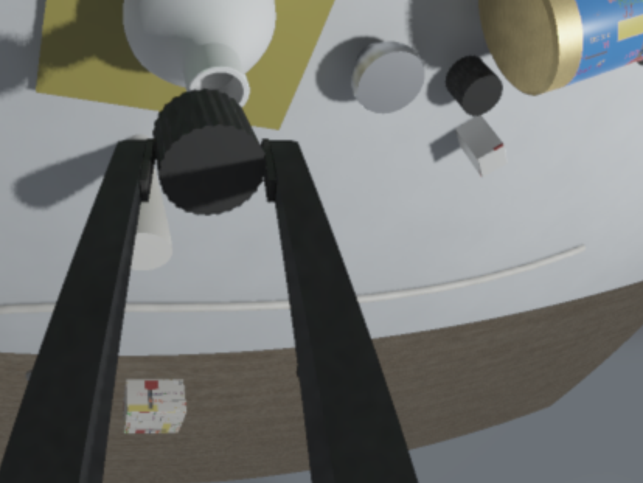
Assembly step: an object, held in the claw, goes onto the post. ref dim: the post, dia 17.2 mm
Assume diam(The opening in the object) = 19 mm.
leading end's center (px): (200, 132)
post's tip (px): (218, 94)
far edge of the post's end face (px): (223, 118)
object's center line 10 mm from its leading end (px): (207, 152)
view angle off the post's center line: 35°
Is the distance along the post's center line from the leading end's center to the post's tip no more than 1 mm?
no
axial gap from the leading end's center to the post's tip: 14.3 mm
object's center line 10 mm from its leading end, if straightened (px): (204, 158)
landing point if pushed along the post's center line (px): (195, 100)
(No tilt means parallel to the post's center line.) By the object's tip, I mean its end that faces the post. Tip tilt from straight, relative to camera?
8° away from the camera.
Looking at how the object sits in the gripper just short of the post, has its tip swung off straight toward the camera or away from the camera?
Its tip has swung 8° away from the camera.
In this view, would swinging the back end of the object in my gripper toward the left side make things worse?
No
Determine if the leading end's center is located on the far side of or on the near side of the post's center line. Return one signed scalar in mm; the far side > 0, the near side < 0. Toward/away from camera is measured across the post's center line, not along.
0.5
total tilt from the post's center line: 9°
